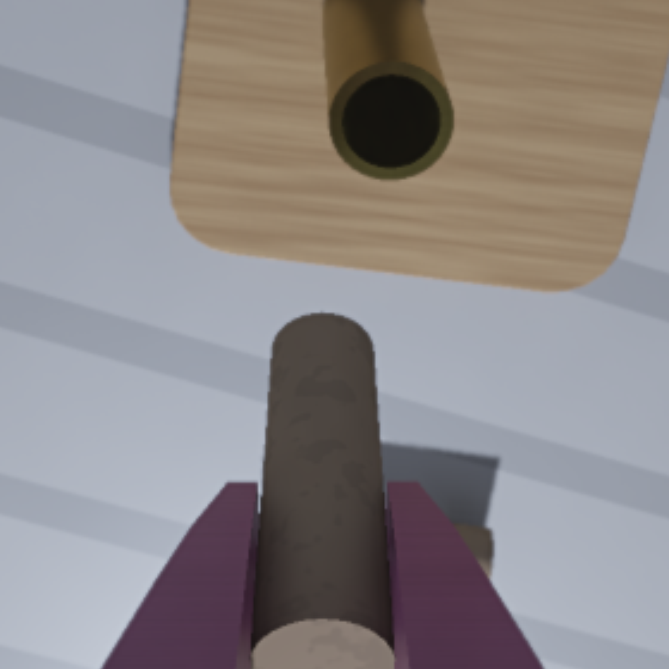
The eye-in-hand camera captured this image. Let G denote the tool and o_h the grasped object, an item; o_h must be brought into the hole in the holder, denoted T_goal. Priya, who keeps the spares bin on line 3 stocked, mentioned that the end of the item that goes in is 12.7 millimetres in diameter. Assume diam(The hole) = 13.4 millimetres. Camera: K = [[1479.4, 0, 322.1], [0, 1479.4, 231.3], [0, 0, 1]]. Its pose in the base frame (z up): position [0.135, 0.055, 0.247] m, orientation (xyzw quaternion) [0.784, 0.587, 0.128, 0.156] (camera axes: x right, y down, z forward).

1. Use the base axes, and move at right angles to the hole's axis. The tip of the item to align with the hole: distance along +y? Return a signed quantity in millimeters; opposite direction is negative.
14

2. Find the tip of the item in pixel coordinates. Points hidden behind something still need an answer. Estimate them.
[322, 352]

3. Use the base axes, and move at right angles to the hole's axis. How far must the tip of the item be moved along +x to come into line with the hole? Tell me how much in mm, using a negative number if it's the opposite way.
-12

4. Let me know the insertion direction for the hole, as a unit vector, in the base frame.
[0.00, 0.00, -1.00]

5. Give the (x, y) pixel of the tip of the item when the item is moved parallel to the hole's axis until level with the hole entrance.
[318, 225]

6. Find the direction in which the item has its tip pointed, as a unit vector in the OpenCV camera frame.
[0.00, -0.58, 0.81]

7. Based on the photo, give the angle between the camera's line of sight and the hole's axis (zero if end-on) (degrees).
19

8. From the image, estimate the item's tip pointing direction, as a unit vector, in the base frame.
[-0.20, 0.08, -0.98]

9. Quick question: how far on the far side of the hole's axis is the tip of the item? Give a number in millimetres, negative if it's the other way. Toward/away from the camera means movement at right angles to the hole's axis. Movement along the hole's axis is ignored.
14

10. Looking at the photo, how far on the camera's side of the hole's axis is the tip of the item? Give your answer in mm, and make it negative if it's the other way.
-14

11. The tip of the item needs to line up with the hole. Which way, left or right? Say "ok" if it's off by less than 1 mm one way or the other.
Right

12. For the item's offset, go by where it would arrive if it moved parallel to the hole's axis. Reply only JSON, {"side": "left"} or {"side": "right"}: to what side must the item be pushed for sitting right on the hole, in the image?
{"side": "right"}

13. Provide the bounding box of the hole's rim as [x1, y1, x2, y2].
[342, 74, 440, 168]

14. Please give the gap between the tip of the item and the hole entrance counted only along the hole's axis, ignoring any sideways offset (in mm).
38

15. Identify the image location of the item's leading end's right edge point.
[374, 349]

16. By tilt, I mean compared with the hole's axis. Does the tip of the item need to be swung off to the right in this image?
No.

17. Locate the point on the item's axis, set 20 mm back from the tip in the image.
[322, 476]

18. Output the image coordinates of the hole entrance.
[391, 122]

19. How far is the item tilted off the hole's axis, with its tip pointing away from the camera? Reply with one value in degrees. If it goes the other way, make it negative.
-12

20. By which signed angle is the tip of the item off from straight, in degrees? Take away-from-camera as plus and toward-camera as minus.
-12°

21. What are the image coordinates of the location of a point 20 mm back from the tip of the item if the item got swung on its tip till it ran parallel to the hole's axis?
[326, 443]

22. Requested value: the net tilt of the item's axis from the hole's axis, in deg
12
